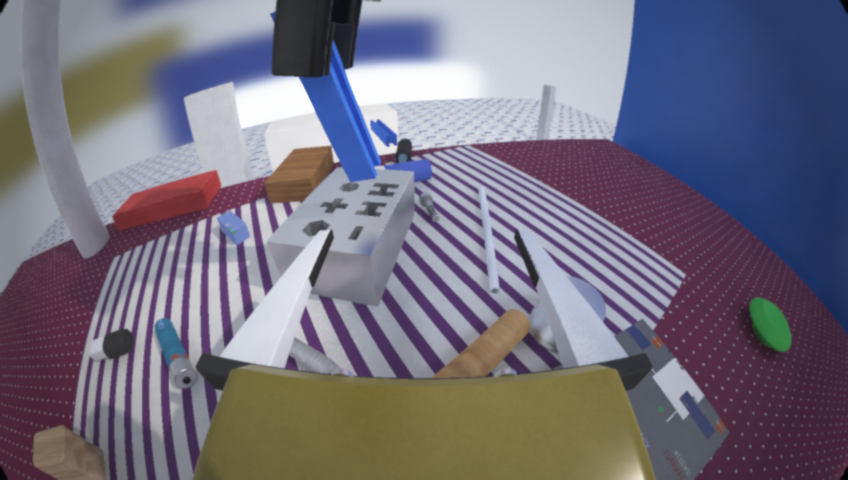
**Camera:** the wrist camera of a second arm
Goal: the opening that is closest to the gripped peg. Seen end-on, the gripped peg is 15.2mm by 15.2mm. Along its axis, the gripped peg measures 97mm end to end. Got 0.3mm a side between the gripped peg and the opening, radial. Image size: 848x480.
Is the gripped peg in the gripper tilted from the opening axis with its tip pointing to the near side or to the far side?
far side

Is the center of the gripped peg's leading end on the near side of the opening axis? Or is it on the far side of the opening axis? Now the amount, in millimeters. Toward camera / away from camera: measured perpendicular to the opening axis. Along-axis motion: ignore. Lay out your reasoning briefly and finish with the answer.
Tip at (365, 171), opening at (371, 208)
Gap along the axis ≈ 26.1 mm
Pushed straight in, it lands at (370, 211)
Its miss has a component of 2.4 px to the near side
Scale that way ≈ 0.85 px/mm
Offset = 2.4 / 0.85 = 2.8 mm
Final answer: near side, 2.8 mm

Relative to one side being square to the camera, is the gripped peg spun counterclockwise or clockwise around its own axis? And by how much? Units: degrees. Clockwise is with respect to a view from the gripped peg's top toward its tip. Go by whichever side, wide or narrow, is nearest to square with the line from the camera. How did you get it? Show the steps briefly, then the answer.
Across its tip, its midline runs from (353, 173) to (378, 169)
Square to the camera, that would run from (353, 177) to (378, 165)
So it's rolled about 27° clockwise
Final answer: clockwise, 27°

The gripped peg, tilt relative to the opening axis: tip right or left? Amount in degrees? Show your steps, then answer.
Tip at (365, 171)
50 mm back along its center line: (330, 92)
If it were straight, that would be at (358, 82)
The difference has a component of 27.6 px left
At about 2.07 px/mm, that's 27.6 / 2.07 = 13.3 mm
Its top leans asin(13.3 / 50) = 15° that way, so its tip points right
Final answer: right, 15°
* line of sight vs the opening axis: 59°
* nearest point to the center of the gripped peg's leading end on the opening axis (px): (367, 169)
